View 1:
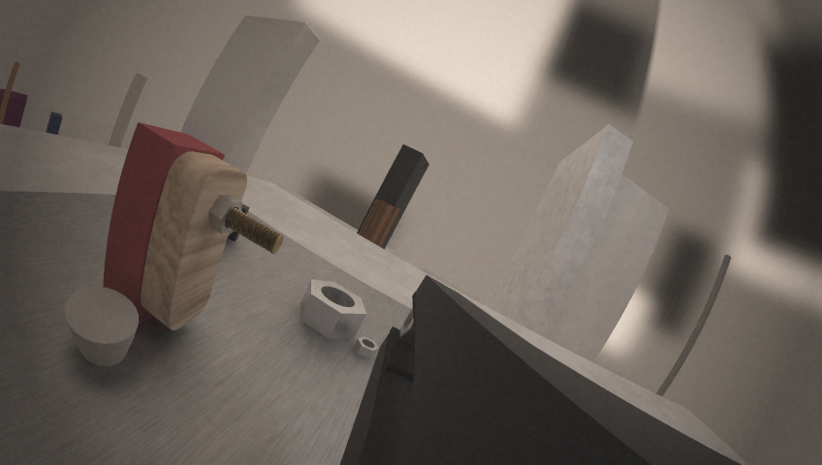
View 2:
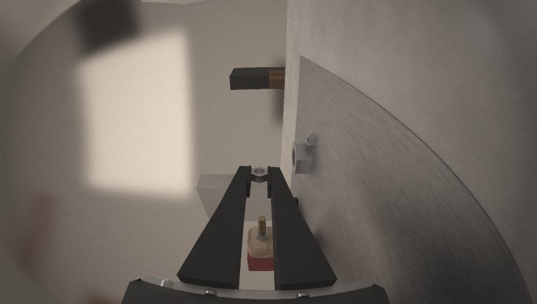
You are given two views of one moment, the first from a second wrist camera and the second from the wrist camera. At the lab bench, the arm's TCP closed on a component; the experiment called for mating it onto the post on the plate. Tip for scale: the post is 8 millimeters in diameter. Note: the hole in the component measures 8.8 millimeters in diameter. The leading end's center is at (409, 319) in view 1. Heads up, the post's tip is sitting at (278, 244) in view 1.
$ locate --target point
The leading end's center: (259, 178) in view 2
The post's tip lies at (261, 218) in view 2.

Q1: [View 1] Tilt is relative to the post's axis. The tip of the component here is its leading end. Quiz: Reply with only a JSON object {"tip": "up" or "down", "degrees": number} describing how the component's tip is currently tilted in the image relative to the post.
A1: {"tip": "up", "degrees": 4}
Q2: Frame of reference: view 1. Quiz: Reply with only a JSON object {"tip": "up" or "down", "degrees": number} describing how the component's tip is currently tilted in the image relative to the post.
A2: {"tip": "up", "degrees": 4}
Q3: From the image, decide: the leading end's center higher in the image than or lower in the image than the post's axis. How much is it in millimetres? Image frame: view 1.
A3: 2.4 mm lower
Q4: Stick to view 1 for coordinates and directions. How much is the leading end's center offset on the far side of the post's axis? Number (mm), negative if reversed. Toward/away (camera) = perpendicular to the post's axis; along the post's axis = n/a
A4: -8.8
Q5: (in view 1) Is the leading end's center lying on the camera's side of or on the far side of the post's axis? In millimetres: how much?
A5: 8.8 mm to the camera's side
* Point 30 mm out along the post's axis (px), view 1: (351, 283)
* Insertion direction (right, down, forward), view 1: [-0.88, -0.46, -0.11]
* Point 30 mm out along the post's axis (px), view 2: (261, 194)
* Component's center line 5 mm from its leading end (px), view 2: (259, 173)
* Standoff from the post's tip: 52.2 mm
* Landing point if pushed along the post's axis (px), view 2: (260, 224)
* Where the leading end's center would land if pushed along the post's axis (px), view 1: (269, 247)
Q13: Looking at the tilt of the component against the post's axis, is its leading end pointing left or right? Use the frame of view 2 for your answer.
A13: Left
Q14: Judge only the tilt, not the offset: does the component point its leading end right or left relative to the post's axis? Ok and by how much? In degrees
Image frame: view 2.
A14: 3 degrees left
